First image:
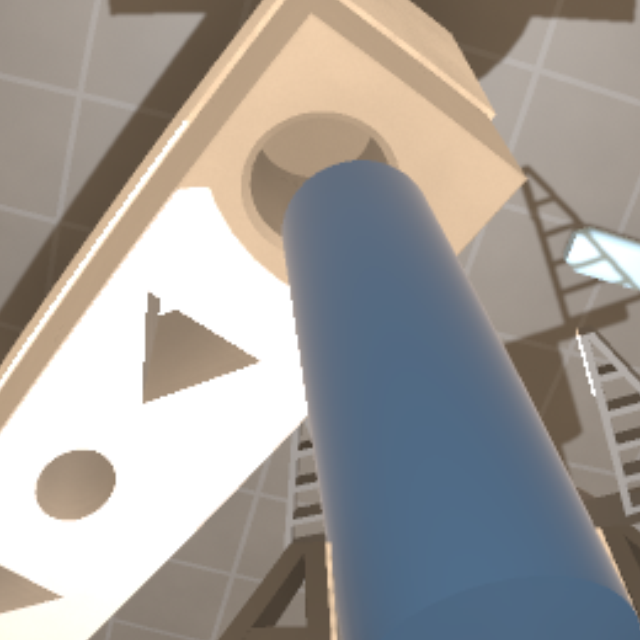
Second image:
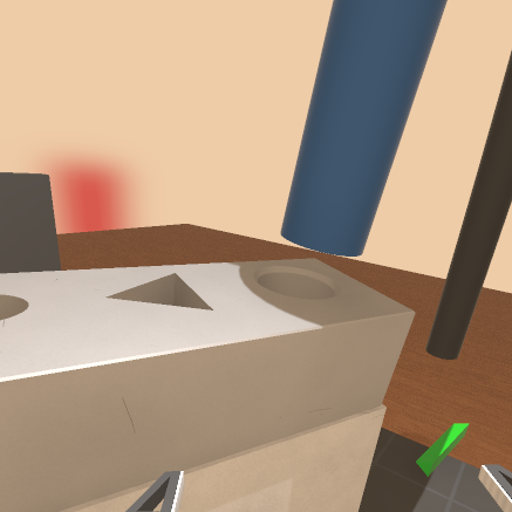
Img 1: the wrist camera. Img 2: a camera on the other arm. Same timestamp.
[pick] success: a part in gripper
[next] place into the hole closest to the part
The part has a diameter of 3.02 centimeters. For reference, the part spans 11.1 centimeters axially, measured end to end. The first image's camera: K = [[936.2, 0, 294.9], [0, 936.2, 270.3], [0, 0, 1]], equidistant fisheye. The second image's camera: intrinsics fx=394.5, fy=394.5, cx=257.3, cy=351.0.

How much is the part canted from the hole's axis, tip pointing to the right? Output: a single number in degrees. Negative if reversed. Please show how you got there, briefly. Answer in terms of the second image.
Tip at (321, 242)
50 mm back along its center line: (367, 76)
If it were straight, that would be at (358, 73)
The difference has a component of 10.1 px to the right
At about 3.41 px/mm, that's 10.1 / 3.41 = 3.0 mm
Its tail end leans asin(3.0 / 50) = 3° that way, so its tip points to the left
So: -3
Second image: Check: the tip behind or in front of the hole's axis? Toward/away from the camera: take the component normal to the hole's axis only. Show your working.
The second image: tip at (321, 242), hole at (296, 281)
The first image: tip at (357, 231), hole at (321, 187)
Let g be the gap along the axis, d the offset away from the second image's camera, and s the offset to the right in the second image
s ≈ 5.9 mm
In the second image it looks 15.0 mm out along the axis: 0.95 g + 0.33 d - 0.01 s = 15.0
In the first image it looks 9.5 mm out along the axis: 0.4 g - 0.91 d - 0.08 s = 9.5
Solving: g = 17.1 mm, d = -3.5 mm
So: In front
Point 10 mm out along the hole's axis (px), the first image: (323, 207)
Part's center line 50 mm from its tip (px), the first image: (400, 364)
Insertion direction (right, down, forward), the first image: [-0.02, -0.47, 0.88]
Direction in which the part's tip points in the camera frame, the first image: [-0.07, -0.44, 0.90]
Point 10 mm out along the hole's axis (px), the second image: (301, 256)
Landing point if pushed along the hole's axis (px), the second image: (311, 287)
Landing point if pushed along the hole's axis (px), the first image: (351, 196)
